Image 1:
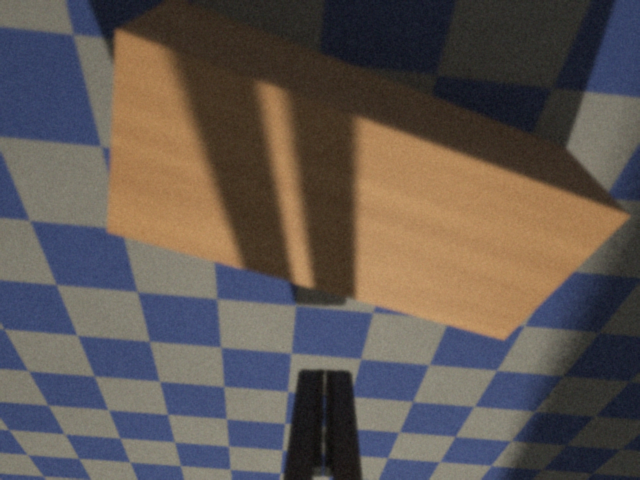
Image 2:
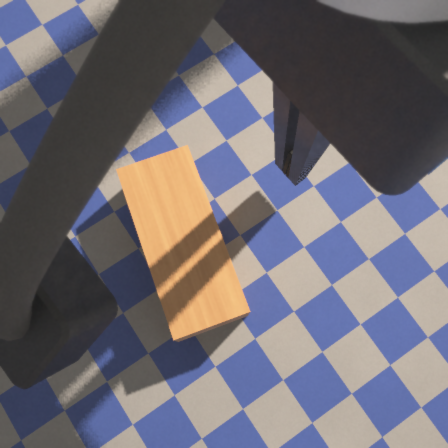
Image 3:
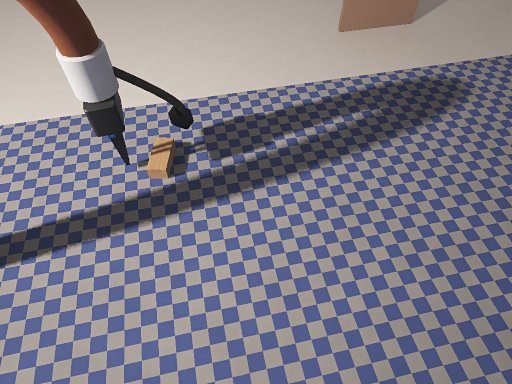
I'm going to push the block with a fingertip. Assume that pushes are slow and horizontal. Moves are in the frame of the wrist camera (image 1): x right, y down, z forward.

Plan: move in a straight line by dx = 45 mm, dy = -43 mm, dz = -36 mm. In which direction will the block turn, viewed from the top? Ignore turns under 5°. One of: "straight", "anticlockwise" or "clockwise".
anticlockwise
